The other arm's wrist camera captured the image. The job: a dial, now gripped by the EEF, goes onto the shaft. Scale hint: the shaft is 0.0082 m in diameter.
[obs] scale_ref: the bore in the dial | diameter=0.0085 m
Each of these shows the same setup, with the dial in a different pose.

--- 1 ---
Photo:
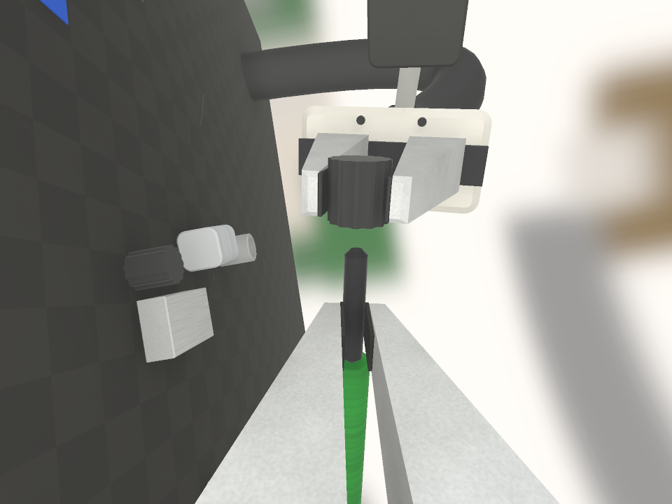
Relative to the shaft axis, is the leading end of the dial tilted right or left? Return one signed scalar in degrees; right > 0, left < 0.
0
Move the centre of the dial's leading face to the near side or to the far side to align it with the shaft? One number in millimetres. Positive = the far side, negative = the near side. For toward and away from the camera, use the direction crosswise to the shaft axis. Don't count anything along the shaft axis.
-0.1

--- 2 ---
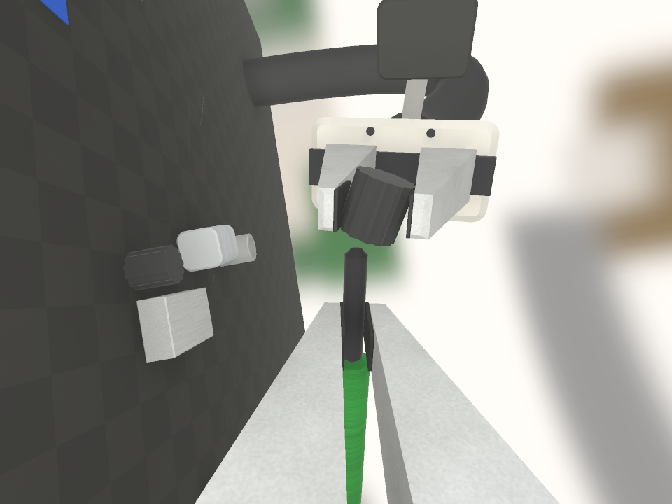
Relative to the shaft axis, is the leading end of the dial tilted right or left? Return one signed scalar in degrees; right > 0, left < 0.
-16
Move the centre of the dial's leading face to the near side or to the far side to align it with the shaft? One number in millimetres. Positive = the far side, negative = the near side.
-3.0

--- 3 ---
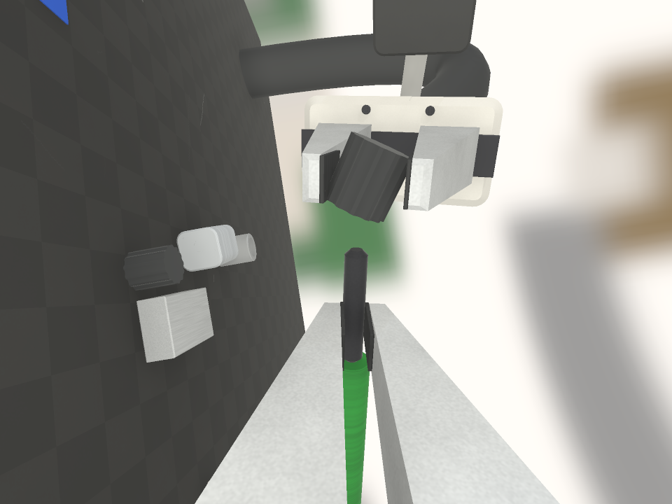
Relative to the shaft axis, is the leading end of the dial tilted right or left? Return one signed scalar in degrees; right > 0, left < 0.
-22
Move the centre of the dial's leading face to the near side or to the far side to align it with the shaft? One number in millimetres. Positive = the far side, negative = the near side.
5.9

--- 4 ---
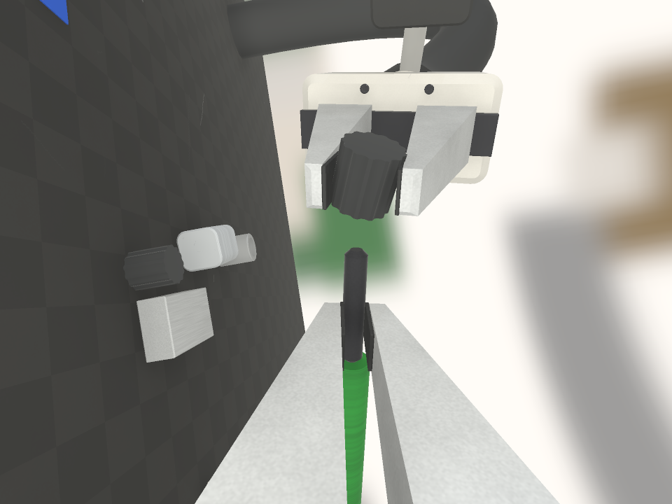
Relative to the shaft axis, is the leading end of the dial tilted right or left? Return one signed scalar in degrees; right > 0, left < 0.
-11
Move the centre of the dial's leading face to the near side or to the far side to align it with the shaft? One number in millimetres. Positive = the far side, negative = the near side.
-1.7

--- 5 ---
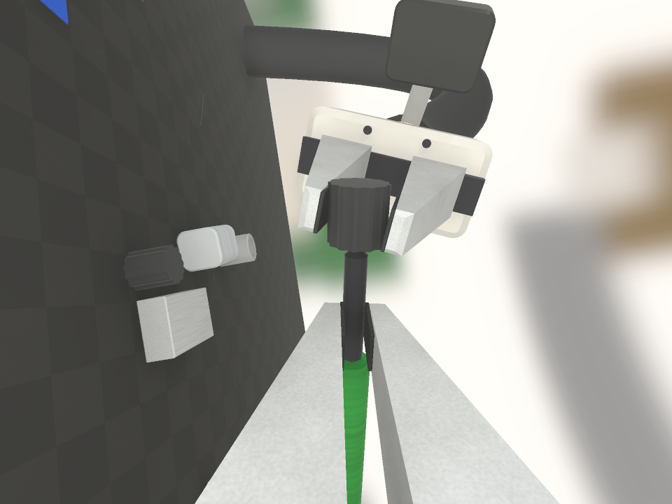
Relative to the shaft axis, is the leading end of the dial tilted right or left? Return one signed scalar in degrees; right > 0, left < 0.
0
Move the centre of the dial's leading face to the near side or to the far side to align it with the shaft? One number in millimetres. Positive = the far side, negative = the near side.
0.0
